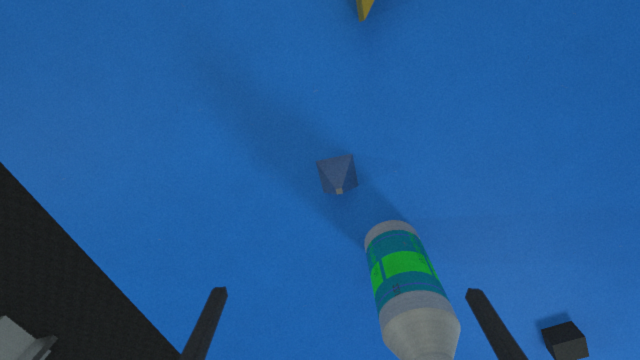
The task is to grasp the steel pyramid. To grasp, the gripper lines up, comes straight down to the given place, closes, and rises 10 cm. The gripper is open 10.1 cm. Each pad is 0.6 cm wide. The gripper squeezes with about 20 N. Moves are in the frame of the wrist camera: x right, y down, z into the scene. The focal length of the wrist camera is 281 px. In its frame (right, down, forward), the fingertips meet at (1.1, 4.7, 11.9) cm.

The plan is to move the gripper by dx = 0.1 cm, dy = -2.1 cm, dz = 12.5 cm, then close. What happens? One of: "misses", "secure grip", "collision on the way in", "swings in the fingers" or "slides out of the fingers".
misses
